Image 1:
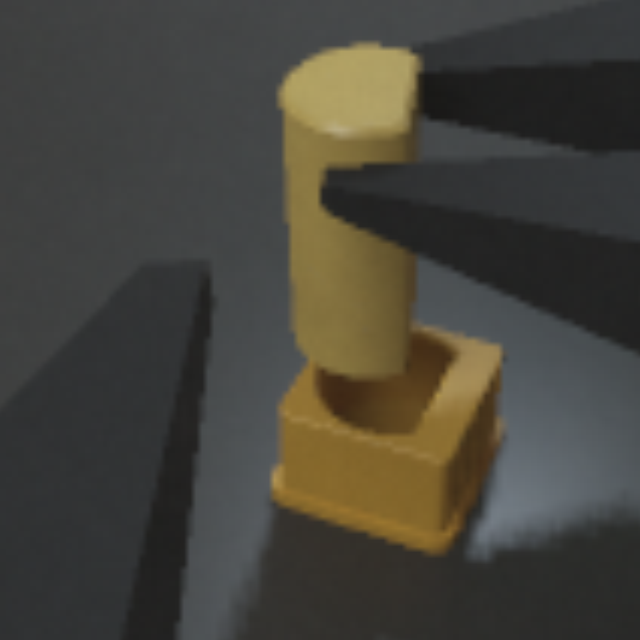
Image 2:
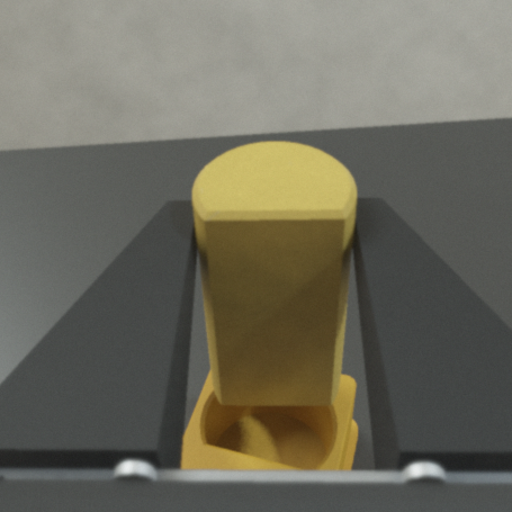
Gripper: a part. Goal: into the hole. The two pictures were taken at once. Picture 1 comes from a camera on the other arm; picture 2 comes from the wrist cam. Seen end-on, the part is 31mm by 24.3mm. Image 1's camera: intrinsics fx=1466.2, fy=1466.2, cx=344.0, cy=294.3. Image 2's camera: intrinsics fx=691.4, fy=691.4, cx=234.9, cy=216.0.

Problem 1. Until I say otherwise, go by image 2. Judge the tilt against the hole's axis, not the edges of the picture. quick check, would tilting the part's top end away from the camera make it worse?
yes
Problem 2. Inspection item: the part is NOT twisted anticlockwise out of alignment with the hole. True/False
False
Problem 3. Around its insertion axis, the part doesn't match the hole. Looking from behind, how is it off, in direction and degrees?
Counter-clockwise by 15°
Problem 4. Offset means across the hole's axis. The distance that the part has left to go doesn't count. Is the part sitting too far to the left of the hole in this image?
No
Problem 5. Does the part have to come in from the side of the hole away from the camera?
Yes
